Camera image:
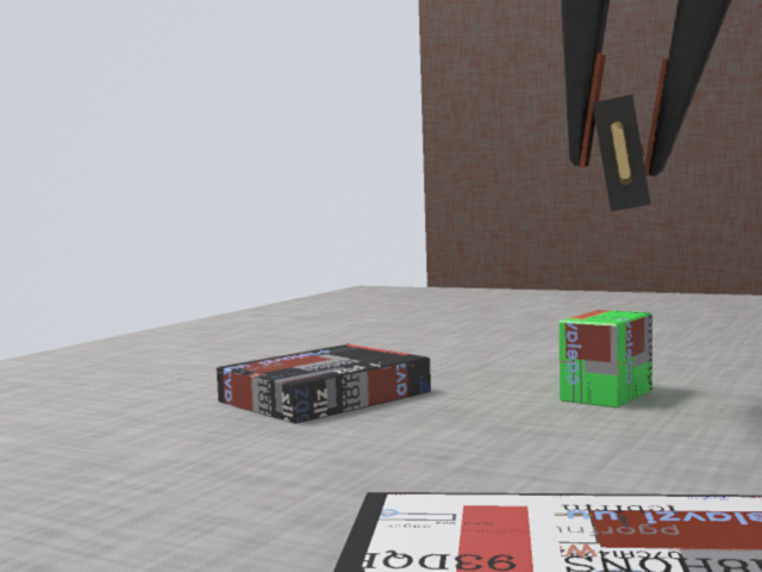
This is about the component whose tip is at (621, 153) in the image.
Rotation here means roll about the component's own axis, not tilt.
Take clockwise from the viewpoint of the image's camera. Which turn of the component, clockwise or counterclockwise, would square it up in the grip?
Clockwise
